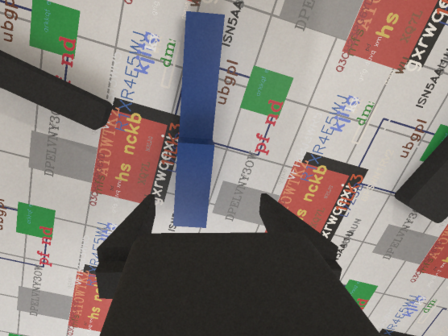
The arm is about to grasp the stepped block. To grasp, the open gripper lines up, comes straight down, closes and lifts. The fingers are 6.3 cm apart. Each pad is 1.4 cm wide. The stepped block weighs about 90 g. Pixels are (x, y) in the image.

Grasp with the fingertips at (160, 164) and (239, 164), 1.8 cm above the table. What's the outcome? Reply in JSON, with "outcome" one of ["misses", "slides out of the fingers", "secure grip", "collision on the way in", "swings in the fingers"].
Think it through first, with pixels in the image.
Way in: clear.
The fingers overlap it by 1.7 cm from their tips.
Width at the pads: 2.7 cm
Once gripped, the pads press on it head-on.
Weight: about 90 g
Center of mass: (195, 145), 1.5 cm horizontally from the middle of where it's gripped
The pads can hold that.
Answer: {"outcome": "secure grip"}
